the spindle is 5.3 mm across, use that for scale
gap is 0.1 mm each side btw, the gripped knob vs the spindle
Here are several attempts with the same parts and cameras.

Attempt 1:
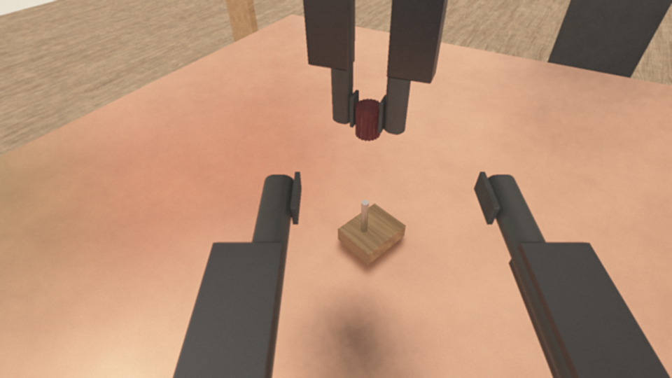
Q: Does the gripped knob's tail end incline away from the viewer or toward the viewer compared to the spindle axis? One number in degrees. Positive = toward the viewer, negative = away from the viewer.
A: 0
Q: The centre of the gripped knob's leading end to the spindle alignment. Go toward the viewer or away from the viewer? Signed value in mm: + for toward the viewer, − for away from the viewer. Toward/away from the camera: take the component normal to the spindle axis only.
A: 0.0
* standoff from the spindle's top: 57.9 mm

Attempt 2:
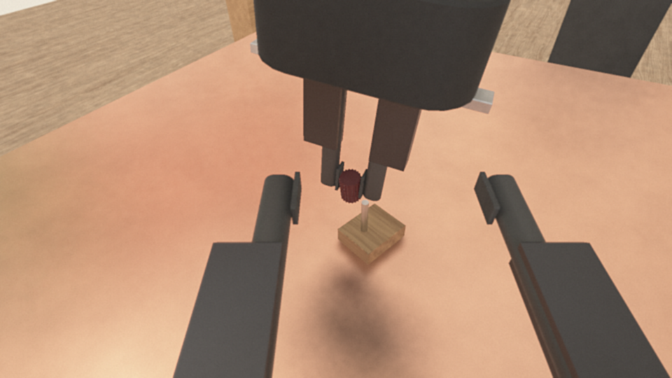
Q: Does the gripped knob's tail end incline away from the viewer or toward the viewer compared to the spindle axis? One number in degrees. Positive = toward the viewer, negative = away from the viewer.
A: 9
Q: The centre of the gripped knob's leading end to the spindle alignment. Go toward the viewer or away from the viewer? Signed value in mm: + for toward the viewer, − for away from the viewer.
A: 3.4
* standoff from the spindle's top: 3.7 mm
